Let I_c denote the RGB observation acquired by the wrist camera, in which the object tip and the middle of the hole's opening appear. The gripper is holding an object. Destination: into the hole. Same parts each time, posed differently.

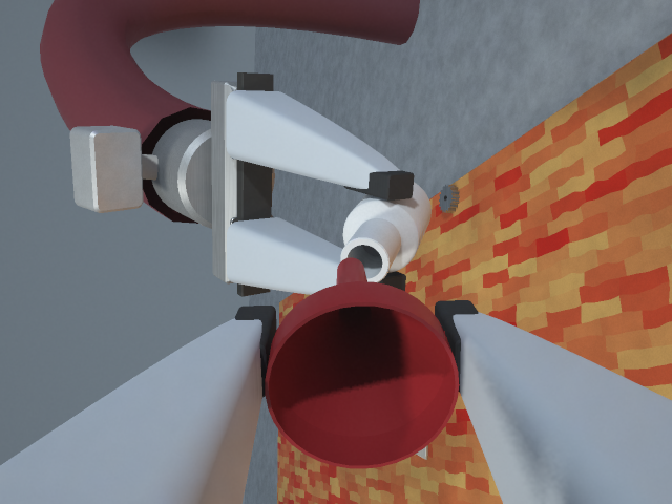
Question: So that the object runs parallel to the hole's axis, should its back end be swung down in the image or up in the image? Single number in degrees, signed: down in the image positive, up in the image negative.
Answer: 0
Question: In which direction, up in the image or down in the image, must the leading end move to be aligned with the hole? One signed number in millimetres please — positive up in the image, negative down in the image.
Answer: -4.0
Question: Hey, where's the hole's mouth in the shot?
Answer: (364, 262)

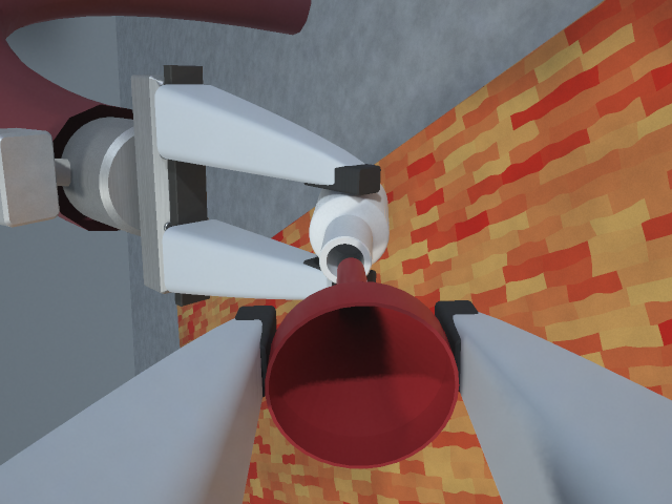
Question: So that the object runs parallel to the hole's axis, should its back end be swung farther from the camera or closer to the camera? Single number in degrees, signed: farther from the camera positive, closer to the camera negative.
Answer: 1
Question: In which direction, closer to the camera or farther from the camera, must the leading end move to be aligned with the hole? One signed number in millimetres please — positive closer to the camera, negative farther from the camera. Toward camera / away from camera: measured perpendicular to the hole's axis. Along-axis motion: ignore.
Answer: -0.9
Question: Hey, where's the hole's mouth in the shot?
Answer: (345, 261)

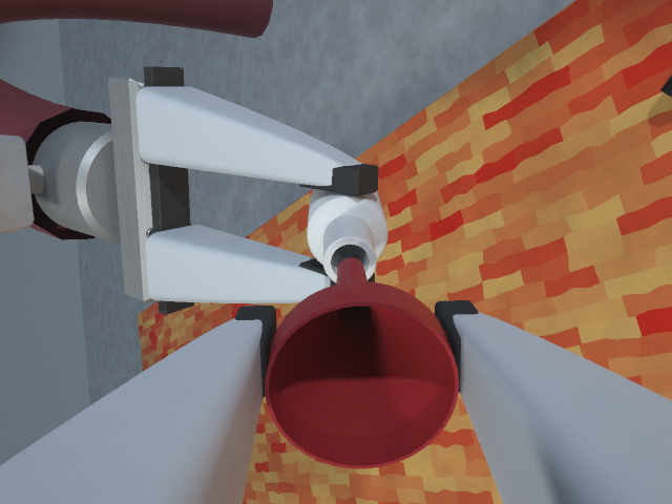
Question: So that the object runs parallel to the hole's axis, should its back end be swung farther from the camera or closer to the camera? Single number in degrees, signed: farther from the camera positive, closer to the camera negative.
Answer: 0
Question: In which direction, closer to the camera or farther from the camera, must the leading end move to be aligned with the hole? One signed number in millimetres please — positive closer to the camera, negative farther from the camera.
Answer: 0.0
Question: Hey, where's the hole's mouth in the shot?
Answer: (350, 262)

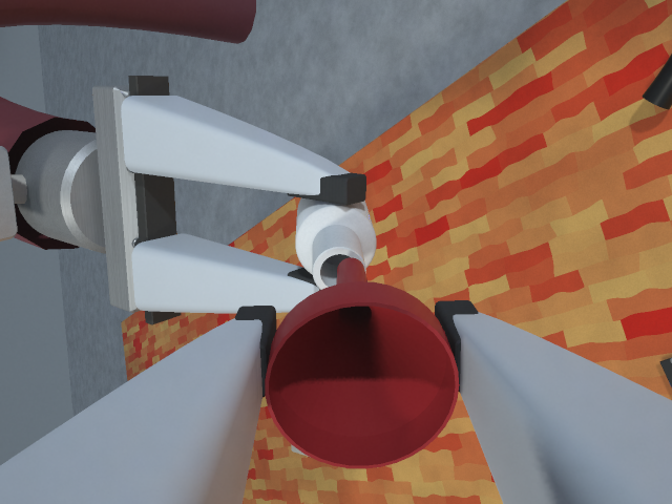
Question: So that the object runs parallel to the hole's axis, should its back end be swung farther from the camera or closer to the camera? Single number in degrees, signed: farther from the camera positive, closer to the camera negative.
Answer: 0
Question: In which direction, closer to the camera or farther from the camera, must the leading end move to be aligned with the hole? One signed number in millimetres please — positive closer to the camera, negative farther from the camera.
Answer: -2.3
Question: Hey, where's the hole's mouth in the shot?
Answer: (339, 272)

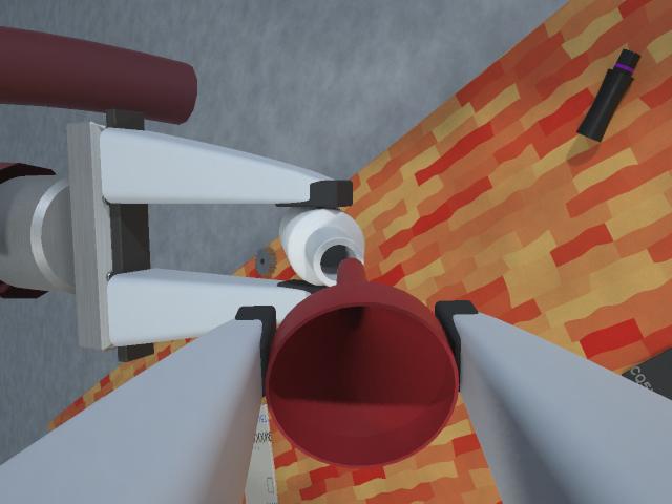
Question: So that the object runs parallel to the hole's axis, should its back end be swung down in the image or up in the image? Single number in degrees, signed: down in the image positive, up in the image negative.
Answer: -10
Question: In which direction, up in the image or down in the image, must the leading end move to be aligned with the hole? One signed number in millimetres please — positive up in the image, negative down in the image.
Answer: -0.4
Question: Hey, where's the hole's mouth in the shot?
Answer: (339, 263)

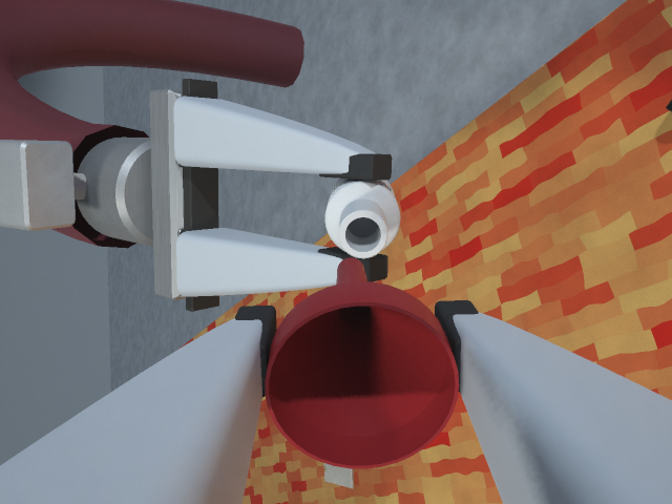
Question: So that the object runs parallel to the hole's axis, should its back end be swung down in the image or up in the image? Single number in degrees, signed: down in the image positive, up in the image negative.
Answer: -6
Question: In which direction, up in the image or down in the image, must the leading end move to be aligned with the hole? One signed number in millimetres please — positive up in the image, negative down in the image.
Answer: 5.4
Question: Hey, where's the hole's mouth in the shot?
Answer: (363, 234)

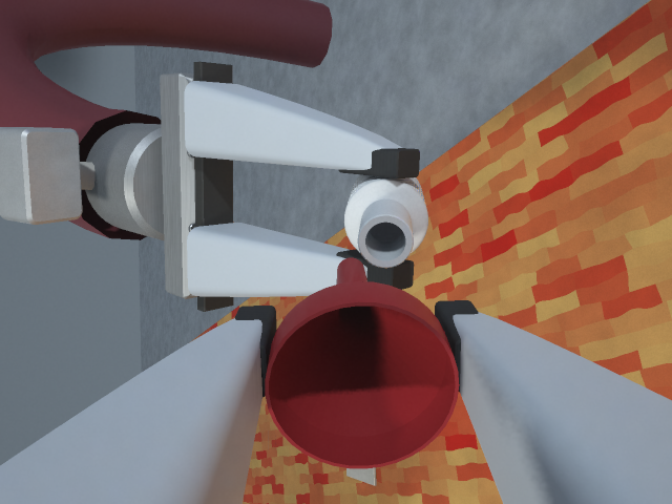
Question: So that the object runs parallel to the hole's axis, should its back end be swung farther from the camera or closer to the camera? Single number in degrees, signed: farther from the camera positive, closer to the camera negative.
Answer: -4
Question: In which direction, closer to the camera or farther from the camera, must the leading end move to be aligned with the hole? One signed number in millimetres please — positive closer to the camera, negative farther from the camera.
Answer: 9.7
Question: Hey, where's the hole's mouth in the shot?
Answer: (385, 241)

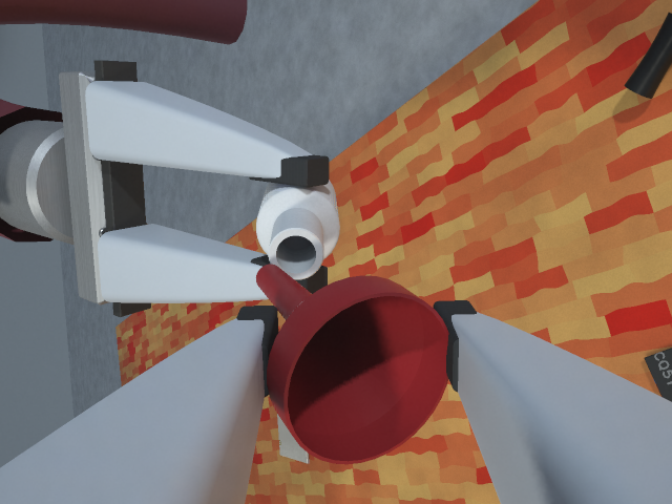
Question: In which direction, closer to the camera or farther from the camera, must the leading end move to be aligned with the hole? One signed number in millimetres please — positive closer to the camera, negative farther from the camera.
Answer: 6.8
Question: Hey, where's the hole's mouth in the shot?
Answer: (296, 254)
